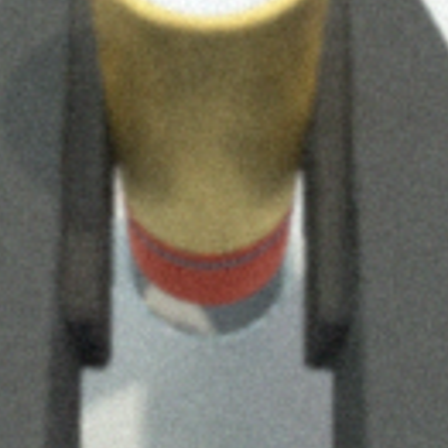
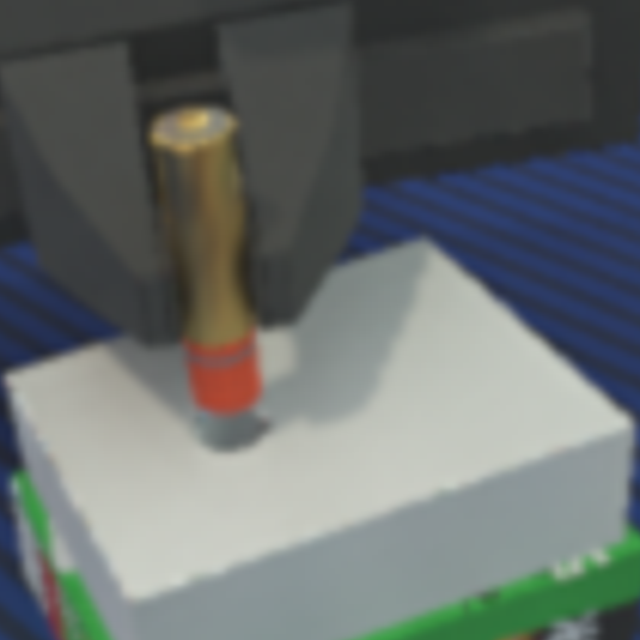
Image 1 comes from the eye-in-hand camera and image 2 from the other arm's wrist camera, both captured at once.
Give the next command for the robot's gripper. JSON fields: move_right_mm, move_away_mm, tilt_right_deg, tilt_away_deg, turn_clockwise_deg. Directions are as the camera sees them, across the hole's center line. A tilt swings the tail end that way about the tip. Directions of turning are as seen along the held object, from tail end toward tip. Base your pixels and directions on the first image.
{"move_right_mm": 0.0, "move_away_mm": -0.1, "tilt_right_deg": 0, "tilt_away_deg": 0, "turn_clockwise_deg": 0}
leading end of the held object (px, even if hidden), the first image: (208, 229)
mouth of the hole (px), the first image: (209, 257)
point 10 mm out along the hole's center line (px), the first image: (208, 213)
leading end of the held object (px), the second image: (227, 394)
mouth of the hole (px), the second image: (231, 427)
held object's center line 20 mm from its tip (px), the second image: (212, 281)
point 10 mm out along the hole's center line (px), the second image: (224, 374)
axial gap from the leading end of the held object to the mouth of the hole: 6.4 mm
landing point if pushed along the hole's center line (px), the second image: (231, 428)
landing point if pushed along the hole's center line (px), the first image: (209, 256)
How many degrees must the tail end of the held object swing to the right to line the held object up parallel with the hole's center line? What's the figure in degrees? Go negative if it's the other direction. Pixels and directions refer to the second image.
0
